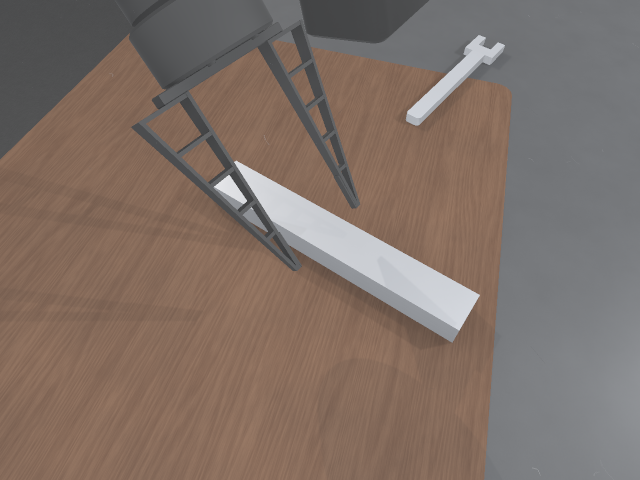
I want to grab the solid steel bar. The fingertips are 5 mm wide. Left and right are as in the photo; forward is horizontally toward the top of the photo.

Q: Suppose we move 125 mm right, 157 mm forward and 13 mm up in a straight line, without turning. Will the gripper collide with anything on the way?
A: No.
